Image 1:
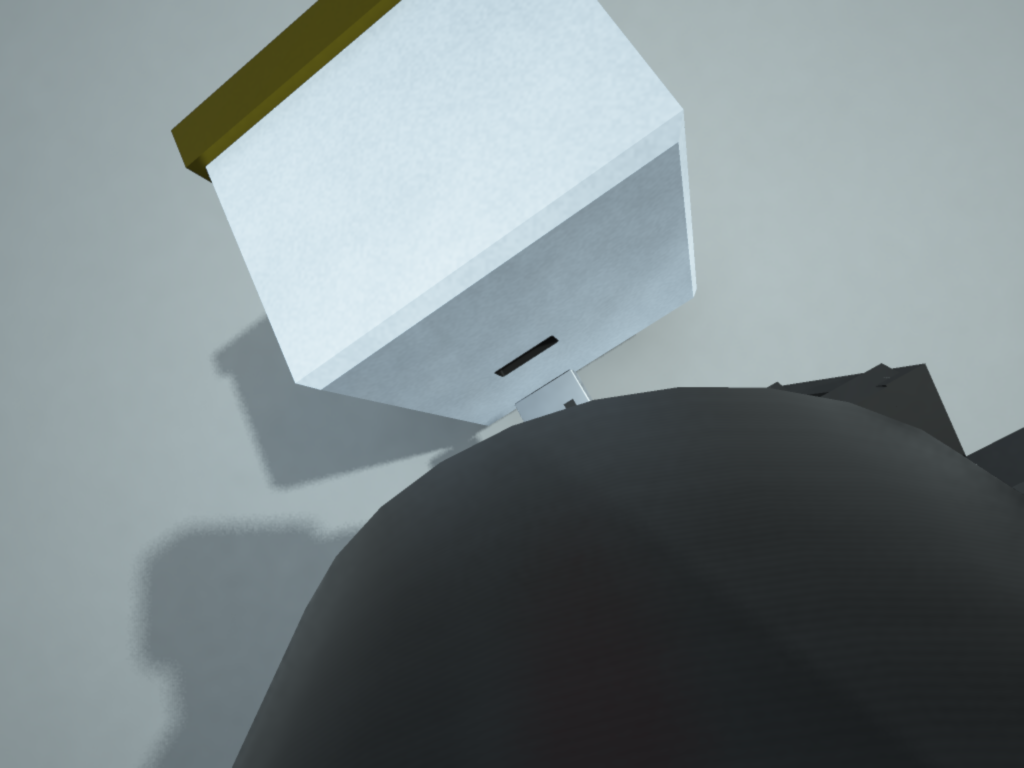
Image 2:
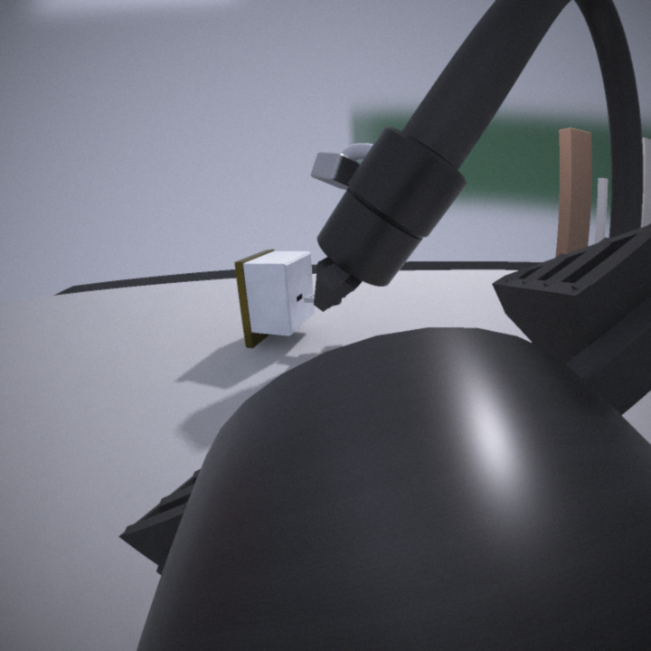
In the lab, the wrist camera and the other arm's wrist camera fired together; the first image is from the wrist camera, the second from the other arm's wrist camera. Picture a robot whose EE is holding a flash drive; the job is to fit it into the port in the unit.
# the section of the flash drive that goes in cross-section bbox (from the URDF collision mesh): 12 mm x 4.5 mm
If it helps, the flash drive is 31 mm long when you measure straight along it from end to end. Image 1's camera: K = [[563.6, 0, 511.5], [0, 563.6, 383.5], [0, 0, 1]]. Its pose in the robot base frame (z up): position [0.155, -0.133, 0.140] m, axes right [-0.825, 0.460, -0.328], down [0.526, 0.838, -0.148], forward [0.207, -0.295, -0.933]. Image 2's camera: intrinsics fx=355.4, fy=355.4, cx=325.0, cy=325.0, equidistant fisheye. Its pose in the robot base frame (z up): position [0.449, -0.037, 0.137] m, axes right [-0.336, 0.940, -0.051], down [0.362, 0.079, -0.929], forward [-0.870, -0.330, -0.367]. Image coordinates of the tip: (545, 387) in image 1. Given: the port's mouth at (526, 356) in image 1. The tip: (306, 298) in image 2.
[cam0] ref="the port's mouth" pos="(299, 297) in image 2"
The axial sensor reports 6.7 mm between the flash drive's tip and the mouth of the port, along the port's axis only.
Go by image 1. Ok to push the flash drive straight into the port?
Yes. It's lined up and straight, so push it straight in.
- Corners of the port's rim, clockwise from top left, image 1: (493, 372), (552, 334), (559, 341), (502, 377)
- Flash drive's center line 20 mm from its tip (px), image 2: (327, 299)
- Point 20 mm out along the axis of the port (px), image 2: (320, 298)
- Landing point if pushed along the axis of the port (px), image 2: (299, 297)
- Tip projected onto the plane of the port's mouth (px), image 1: (527, 356)
